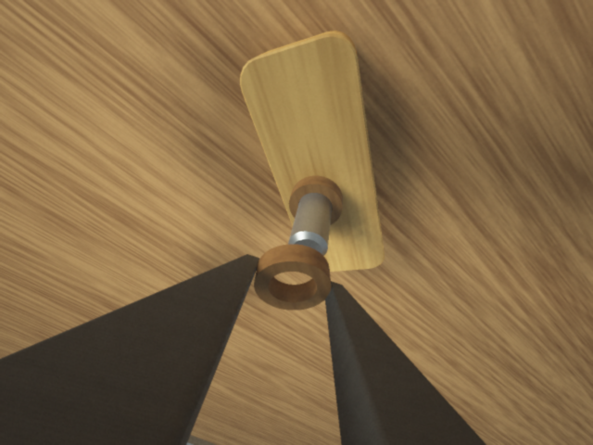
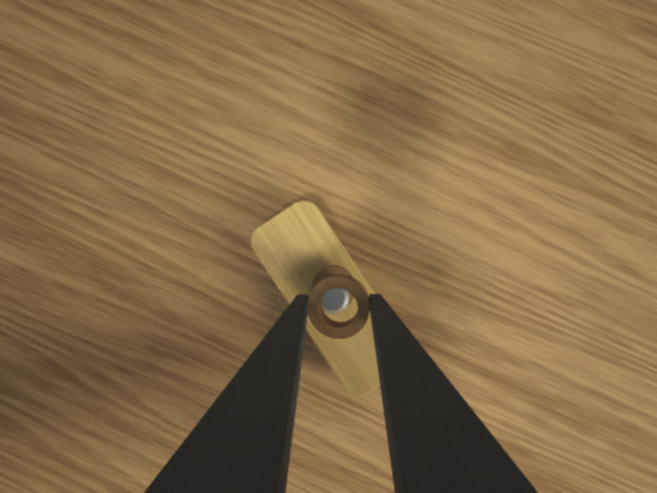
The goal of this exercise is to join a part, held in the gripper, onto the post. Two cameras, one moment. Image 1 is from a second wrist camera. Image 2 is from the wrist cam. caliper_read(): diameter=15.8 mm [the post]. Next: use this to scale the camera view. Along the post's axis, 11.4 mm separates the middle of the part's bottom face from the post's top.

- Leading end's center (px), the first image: (293, 269)
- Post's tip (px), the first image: (307, 250)
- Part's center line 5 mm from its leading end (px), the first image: (292, 281)
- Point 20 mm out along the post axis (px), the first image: (299, 292)
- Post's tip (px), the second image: (332, 298)
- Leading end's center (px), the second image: (340, 303)
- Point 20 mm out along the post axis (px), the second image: (331, 307)
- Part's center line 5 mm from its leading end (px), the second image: (338, 306)
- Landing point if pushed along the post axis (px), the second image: (339, 298)
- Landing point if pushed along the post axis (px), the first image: (298, 247)
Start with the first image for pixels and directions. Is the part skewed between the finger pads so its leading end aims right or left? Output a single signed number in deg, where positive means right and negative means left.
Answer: -7
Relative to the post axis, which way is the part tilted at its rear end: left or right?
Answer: Right
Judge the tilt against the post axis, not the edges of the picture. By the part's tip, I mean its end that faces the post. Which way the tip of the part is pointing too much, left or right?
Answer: It points too much to the left.
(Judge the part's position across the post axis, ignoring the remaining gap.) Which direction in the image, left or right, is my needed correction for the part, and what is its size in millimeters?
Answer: Right, 3.5 mm
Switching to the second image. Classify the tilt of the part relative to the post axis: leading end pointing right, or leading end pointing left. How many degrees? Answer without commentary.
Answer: Right, 7°
